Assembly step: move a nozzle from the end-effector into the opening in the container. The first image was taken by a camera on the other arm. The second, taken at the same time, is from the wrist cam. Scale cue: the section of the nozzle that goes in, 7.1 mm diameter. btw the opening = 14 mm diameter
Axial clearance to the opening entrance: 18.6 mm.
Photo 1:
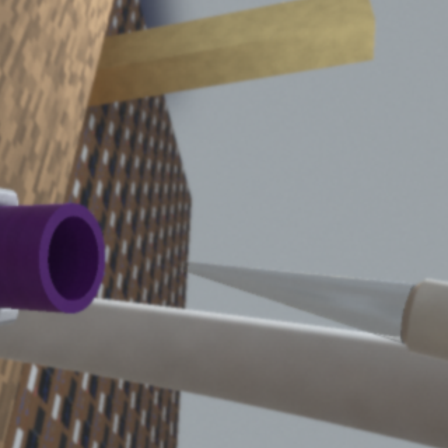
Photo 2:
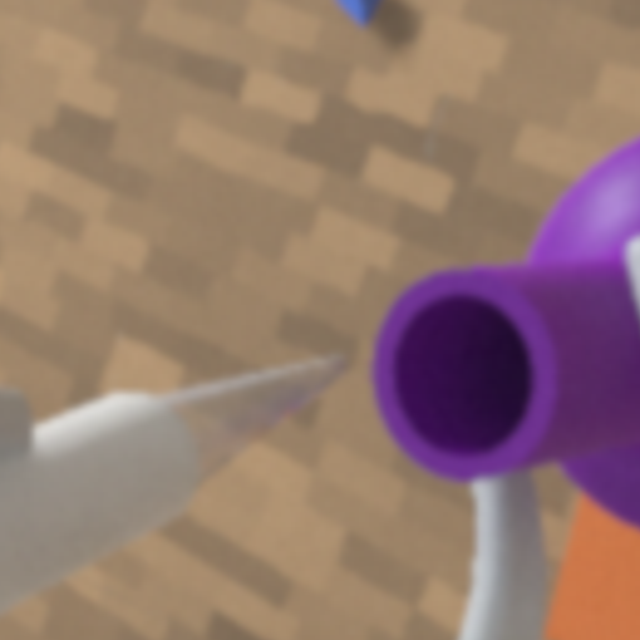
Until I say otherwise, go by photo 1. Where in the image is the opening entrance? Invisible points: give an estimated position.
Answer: [74, 258]

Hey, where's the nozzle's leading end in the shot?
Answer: [182, 265]

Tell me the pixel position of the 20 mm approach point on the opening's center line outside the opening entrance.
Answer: [184, 260]

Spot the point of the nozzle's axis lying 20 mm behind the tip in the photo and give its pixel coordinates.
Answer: [307, 292]

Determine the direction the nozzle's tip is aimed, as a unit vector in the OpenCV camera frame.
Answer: [-0.75, -0.16, 0.65]

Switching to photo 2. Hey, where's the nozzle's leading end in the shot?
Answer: [339, 365]

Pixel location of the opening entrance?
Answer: [461, 376]

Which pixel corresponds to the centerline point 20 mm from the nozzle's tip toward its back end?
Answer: [229, 417]

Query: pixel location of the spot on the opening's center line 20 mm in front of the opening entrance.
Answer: [329, 396]

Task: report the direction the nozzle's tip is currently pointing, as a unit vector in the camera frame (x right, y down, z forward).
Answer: [0.37, -0.26, 0.89]

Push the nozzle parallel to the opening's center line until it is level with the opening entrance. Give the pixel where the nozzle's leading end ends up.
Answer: [461, 348]

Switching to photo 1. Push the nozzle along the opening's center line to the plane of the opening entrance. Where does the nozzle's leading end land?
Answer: [82, 263]

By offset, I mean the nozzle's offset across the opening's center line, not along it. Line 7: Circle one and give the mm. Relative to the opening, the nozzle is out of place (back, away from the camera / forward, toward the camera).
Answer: Back, away from the camera, 2.2 mm

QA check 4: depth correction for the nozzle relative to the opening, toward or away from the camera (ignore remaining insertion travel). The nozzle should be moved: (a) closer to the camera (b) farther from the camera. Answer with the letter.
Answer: a

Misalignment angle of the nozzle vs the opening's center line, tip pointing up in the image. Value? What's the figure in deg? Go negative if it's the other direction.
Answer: 9

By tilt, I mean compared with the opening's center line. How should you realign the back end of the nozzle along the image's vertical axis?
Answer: Tilt it up

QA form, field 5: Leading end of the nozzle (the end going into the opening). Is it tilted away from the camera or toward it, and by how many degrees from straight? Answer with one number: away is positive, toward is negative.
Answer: 9°
